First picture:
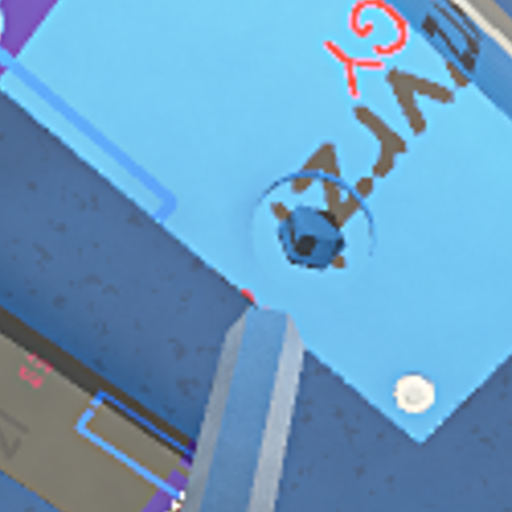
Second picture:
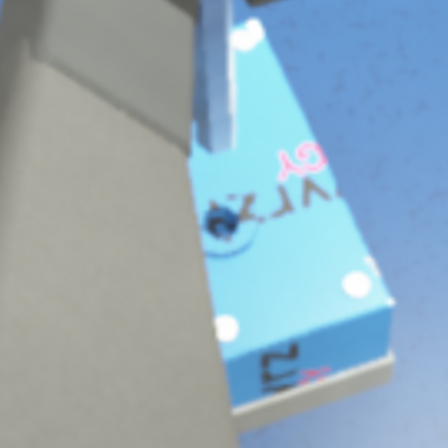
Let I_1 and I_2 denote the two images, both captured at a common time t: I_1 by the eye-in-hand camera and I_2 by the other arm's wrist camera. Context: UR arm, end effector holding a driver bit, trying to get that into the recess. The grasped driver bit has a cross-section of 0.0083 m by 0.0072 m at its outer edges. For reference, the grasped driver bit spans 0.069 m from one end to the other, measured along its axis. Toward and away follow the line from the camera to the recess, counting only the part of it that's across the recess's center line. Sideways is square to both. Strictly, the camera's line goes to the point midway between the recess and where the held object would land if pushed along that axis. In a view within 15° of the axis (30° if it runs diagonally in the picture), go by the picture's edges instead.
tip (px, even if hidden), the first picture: (266, 337)
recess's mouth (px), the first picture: (311, 238)
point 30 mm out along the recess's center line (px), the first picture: (264, 340)
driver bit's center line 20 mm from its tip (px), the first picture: (242, 441)
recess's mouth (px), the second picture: (220, 222)
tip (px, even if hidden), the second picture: (216, 137)
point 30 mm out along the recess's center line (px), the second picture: (215, 134)
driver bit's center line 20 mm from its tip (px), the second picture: (212, 83)
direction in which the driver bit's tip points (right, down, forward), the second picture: [0.04, 0.54, 0.84]
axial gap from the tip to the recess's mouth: 29.1 mm
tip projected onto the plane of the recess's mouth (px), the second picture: (220, 222)
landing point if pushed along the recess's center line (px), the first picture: (311, 238)
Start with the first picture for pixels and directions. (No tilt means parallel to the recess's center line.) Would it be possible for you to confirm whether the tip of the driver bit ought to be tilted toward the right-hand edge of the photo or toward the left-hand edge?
It ought to be tilted toward the right-hand edge.
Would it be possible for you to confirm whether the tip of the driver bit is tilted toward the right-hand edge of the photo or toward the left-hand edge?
It is tilted toward the left-hand edge.
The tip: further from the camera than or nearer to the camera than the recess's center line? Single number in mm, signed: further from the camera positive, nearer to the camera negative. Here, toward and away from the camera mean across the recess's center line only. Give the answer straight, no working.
0.0
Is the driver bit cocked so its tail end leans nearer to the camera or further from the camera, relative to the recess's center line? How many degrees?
4° further
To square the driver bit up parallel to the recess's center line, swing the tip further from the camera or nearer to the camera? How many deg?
4° further
